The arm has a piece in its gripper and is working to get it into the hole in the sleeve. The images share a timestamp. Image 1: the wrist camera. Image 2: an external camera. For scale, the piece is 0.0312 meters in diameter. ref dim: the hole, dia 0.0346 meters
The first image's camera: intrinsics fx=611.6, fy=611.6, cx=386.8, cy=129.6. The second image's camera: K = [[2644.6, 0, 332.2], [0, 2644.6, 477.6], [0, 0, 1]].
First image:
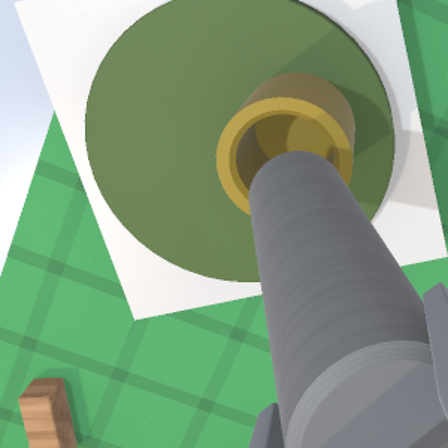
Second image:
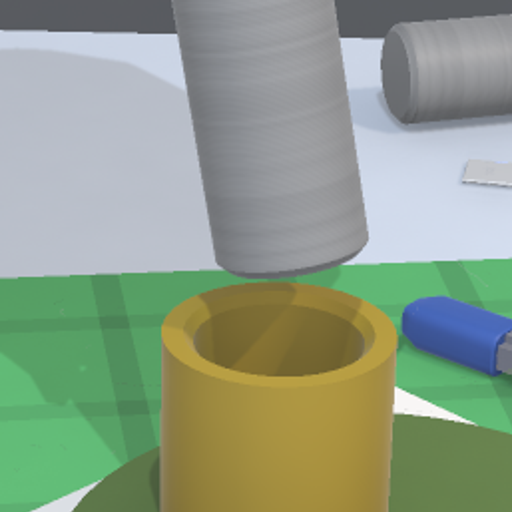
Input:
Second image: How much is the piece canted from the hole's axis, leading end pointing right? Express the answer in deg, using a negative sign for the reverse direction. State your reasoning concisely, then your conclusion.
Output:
Leading end at (293, 258)
30 mm back along its center line: (270, 112)
If it were straight, that would be at (298, 118)
The difference has a component of 27.7 px left
At about 5.1 px/mm, that's 27.7 / 5.1 = 5.4 mm
Its rear end leans asin(5.4 / 30) = 10° that way, so its leading end points right
So: 10

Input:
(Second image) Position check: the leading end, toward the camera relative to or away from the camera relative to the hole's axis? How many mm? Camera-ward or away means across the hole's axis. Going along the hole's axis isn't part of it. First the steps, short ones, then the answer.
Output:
The second image: leading end at (293, 258), hole at (279, 332)
The first image: leading end at (296, 194), hole at (284, 163)
Let g be the gap along the axis, d the offset away from the second image's camera, and s the offset to the right in the second image
s ≈ 2.4 mm
In the second image it looks 15.0 mm out along the axis: 0.9 g + 0.44 d = 15.0
In the first image it looks 7.4 mm across the axis (right is positive): 0.98 d - 0.21 s = 7.4
Solving: g = 12.7 mm, d = 8.1 mm
So: away, 8.1 mm

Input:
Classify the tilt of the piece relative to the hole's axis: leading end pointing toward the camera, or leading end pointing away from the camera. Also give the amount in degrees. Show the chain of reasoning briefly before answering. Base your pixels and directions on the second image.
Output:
If it were straight, the piece would be seen about 65° from end-on
It's seen about 75° from end-on
Its rear end leans 75 - 65 = 10° away from the camera, so its leading end points toward the camera
So: toward, 10°
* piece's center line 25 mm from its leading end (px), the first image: (306, 221)
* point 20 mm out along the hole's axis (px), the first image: (276, 184)
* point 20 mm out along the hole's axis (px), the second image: (282, 241)
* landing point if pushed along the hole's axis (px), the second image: (292, 315)
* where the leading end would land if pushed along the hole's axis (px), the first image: (300, 180)
